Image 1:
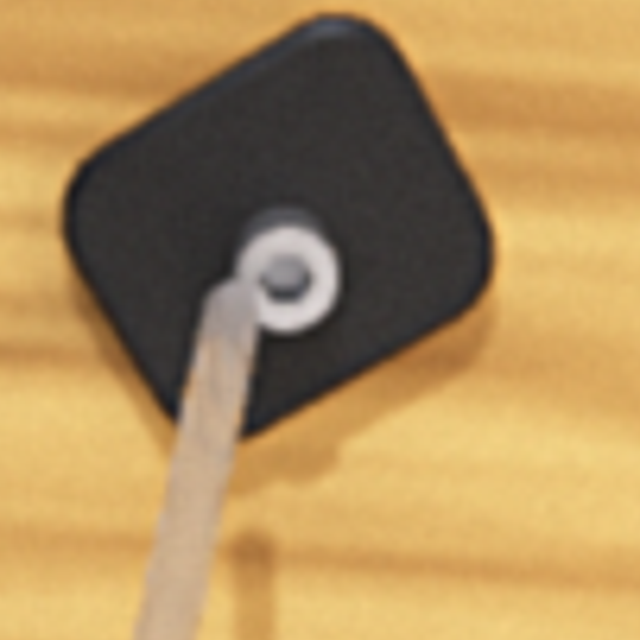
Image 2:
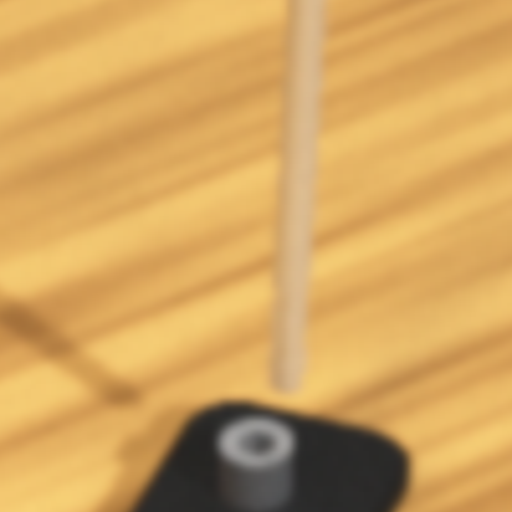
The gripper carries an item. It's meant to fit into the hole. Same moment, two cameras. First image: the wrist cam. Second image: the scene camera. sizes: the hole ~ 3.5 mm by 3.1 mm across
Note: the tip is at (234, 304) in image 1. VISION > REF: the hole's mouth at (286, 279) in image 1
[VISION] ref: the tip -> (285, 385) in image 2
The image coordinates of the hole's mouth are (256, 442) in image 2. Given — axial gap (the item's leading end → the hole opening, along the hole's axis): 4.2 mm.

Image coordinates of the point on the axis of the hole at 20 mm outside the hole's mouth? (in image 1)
(301, 377)

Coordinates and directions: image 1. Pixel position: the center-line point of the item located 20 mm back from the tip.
(208, 428)

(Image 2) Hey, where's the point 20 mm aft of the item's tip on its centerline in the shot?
(296, 179)

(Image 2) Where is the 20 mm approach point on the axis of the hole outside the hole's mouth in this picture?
(258, 251)

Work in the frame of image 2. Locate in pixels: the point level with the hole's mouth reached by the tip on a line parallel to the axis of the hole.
(285, 425)

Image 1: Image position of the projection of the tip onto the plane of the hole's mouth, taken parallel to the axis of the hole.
(232, 285)

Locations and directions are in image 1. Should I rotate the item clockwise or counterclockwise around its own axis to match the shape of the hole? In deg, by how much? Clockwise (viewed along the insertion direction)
Unclear from this view: somewhere between 8° counterclockwise and 36° counterclockwise. A closer look or another angle would help.

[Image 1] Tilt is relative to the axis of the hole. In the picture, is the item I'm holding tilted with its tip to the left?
No

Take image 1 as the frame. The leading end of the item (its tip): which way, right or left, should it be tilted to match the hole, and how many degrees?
Left, 6°

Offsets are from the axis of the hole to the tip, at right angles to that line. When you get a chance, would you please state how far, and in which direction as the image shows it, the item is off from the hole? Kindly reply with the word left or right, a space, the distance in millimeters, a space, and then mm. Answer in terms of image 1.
left 3 mm

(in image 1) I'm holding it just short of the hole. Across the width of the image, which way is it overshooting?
To the left.

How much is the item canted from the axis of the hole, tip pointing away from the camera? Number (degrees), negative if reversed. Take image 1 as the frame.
-3

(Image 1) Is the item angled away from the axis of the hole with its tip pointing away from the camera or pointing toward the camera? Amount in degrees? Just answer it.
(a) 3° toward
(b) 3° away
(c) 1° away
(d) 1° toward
a

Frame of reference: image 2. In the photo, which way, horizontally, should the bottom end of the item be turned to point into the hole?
Right

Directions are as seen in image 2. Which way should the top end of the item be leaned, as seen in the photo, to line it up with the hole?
Left
